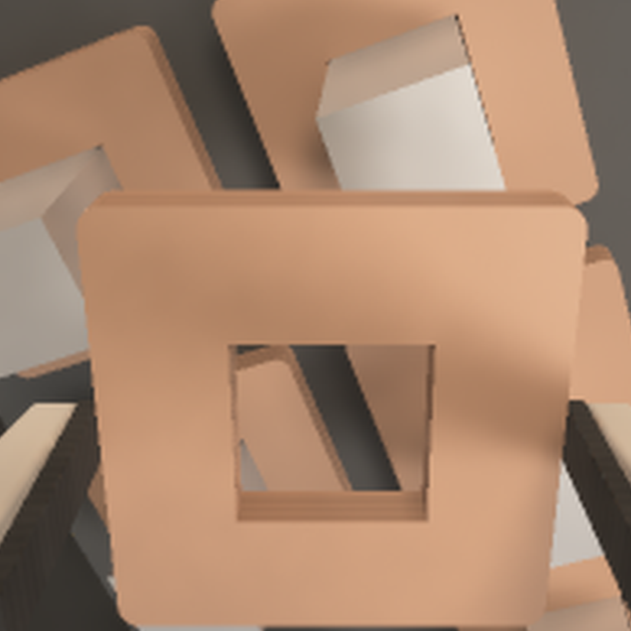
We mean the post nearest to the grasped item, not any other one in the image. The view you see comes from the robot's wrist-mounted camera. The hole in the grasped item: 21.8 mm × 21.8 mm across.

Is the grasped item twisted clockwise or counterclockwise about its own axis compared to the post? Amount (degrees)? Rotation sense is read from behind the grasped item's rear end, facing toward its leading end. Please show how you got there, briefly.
Across its leading end, its midline runs from [112, 409] to [551, 409]
Matched to the post, that would run from [131, 475] to [544, 339]
So it's rolled about 20° clockwise
Answer: Clockwise, 20 degrees
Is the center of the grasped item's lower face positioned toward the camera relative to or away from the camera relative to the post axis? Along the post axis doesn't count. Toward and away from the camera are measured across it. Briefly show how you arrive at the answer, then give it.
Leading end at [331, 409], post at [416, 167]
Gap along the axis ≈ 32.8 mm
Pushed straight on, it lands at [343, 292]
Its miss has a component of 126.9 px away from the camera
Scale that way ≈ 6.81 px/mm
Offset = 126.9 / 6.81 = 18.6 mm
Answer: Away
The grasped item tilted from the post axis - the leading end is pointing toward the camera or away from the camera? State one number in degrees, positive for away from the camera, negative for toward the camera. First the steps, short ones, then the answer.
Leading end at [331, 409]
10 mm back along its center line: [331, 449]
If it were straight, that would be at [326, 457]
The difference has a component of 8.0 px toward the camera
At about 7.77 px/mm, that's 8.0 / 7.77 = 1.0 mm
Its rear end leans asin(1.0 / 10) = 6° that way, so its leading end points away from the camera
Answer: 6
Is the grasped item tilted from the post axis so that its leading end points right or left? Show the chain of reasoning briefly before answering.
Leading end at [331, 409]
10 mm back along its center line: [331, 449]
If it were straight, that would be at [326, 457]
The difference has a component of 4.7 px right
At about 9.3 px/mm, that's 4.7 / 9.3 = 0.5 mm
Its rear end leans asin(0.5 / 10) = 3° that way, so its leading end points left
Answer: Left
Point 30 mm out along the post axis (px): [421, 251]
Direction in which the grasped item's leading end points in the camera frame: [0.00, -0.42, 0.91]
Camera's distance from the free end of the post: 13.8 cm
